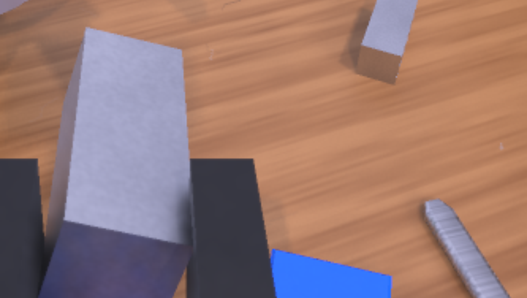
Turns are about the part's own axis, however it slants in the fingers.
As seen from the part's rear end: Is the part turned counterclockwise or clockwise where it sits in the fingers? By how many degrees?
Clockwise, 16°
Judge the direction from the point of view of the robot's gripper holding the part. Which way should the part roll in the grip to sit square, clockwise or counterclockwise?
Counterclockwise
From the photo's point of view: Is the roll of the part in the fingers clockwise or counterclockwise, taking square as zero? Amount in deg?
Clockwise, 16°
